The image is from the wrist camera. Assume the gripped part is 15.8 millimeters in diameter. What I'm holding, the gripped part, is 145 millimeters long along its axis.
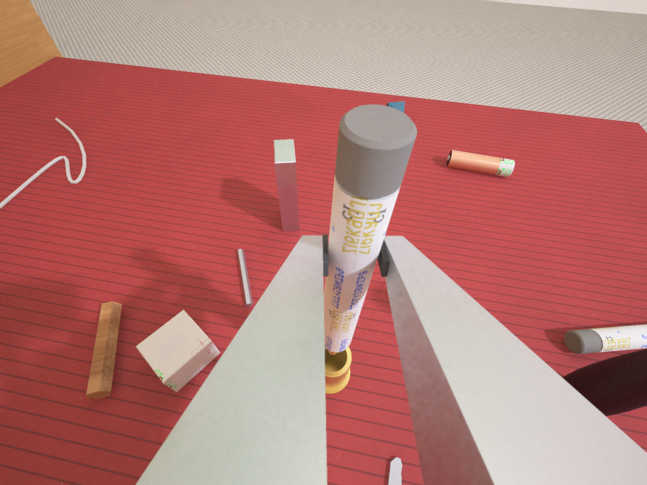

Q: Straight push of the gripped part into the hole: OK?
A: Yes. It's lined up and straight, so guide it straight in.
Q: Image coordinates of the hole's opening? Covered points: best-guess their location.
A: [332, 355]
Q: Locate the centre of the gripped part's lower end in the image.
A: [332, 354]
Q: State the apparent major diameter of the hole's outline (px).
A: 31 px
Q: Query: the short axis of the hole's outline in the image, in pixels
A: 30 px
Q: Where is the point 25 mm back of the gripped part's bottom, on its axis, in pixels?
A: [335, 339]
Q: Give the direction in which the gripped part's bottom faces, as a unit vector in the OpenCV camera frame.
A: [-0.04, 0.62, 0.79]
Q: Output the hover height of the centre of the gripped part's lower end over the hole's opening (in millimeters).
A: 1.8 mm
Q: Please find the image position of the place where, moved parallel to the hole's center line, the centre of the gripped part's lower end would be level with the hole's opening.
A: [331, 355]
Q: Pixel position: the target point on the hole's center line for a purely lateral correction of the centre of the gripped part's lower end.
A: [332, 354]
